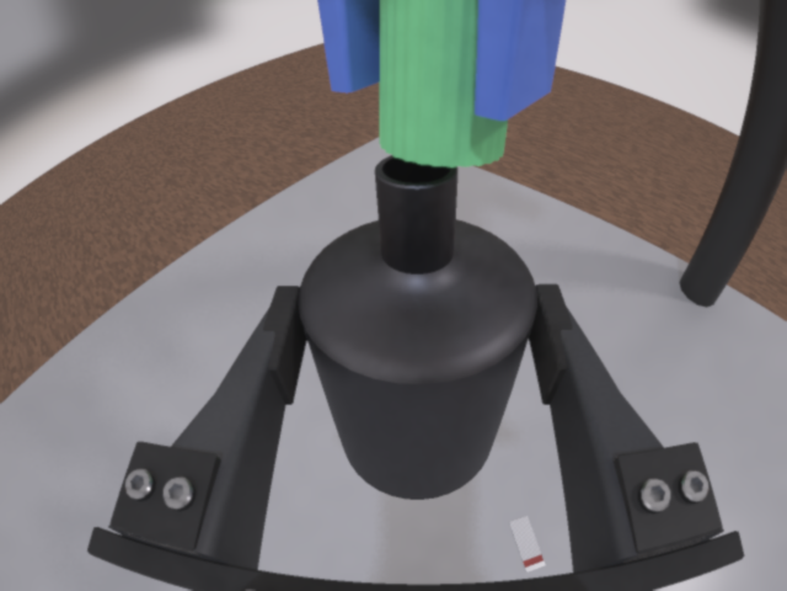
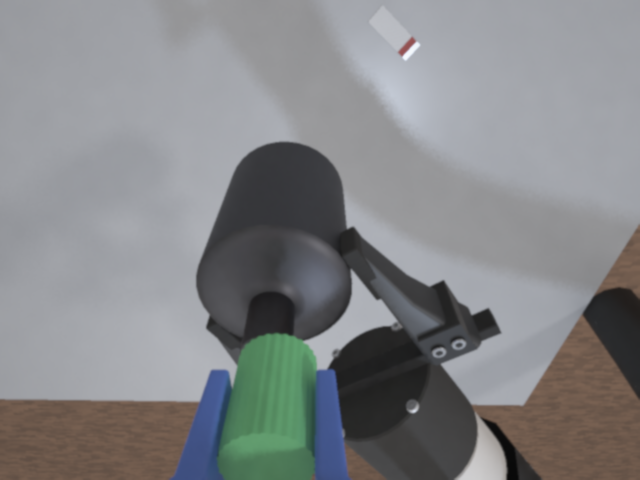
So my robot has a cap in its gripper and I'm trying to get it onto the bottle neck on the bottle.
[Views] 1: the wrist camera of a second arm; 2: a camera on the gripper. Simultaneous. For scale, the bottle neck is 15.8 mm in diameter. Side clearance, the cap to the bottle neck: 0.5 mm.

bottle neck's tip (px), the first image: (416, 167)
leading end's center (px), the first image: (441, 144)
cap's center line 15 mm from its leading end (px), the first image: (446, 63)
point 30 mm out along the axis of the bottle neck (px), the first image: (412, 5)
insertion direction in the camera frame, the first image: [0.05, 0.72, 0.69]
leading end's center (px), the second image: (278, 363)
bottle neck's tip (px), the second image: (266, 355)
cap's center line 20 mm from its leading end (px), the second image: (271, 422)
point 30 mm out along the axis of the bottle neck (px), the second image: (253, 452)
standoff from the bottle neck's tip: 4.8 mm
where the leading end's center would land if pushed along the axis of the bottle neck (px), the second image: (279, 350)
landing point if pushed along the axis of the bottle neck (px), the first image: (441, 168)
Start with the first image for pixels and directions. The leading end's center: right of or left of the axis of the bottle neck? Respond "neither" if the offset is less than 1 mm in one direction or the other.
right
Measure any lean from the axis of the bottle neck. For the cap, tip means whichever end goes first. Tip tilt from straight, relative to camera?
5° toward the camera.
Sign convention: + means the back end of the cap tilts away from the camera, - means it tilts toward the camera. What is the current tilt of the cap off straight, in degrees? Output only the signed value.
+5
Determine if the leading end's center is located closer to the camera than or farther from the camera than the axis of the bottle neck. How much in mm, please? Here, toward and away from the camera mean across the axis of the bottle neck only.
0.3 mm closer
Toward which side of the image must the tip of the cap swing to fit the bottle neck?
Right
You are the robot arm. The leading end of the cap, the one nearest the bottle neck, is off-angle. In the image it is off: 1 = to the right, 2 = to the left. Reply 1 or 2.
2
